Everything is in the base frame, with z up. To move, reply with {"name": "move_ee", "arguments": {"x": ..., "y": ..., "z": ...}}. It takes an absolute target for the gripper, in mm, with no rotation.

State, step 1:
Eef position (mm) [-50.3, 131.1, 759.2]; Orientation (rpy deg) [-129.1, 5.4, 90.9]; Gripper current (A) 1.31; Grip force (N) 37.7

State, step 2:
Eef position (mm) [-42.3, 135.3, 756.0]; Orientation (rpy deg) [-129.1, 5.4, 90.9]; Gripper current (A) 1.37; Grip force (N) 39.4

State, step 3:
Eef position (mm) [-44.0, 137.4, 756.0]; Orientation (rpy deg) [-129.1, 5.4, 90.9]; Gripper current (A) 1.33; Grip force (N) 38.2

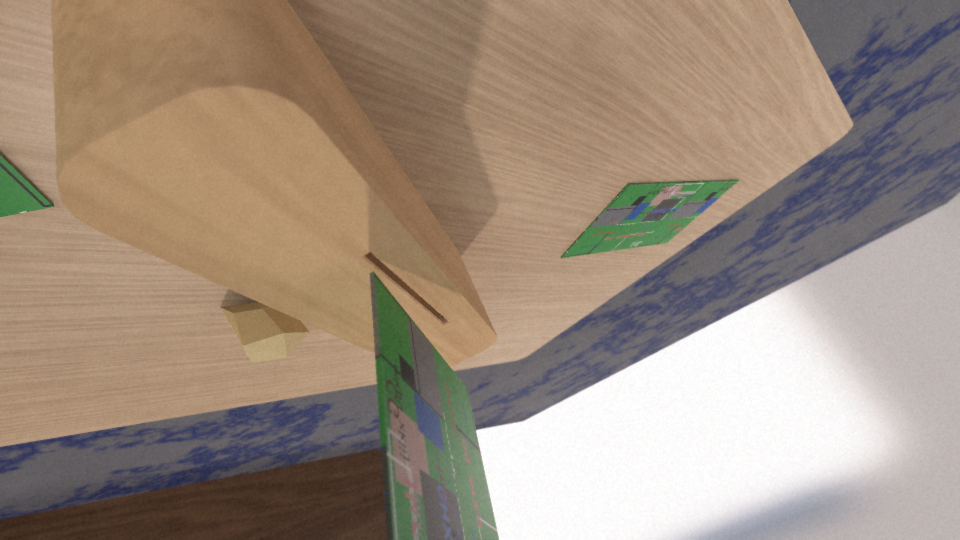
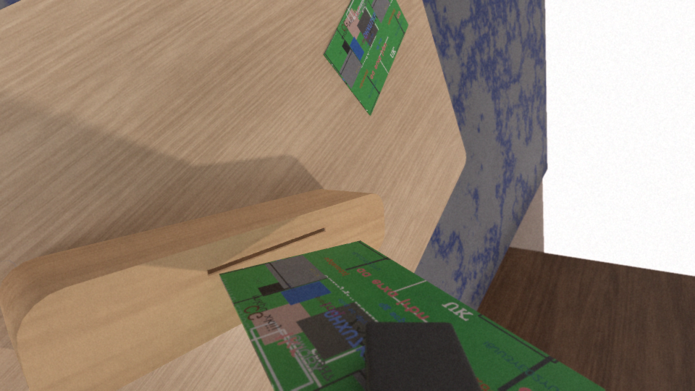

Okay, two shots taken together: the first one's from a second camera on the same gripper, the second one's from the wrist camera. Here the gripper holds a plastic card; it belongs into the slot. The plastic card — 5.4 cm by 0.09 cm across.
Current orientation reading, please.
[-129.1, 5.4, 90.9]

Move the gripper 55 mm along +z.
{"name": "move_ee", "arguments": {"x": -44.0, "y": 137.4, "z": 811.0}}
